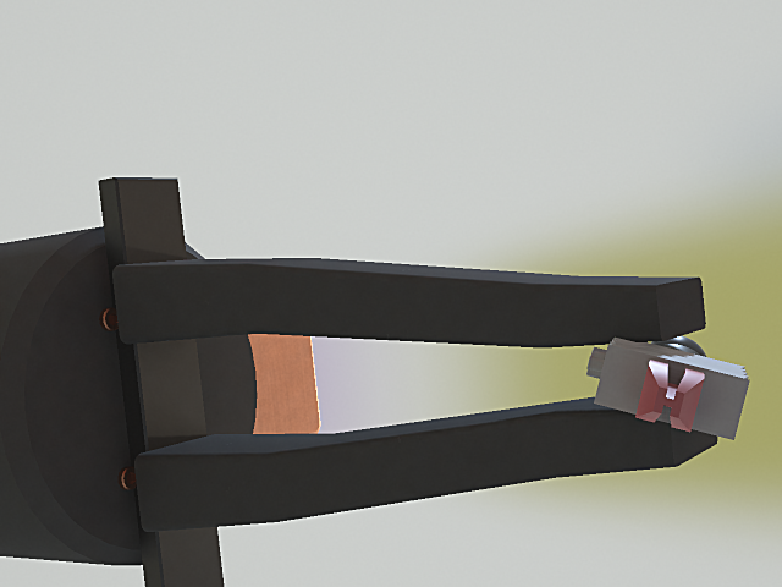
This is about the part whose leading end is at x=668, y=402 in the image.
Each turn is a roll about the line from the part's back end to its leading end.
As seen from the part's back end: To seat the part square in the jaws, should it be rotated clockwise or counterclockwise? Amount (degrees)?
19.5 deg clockwise
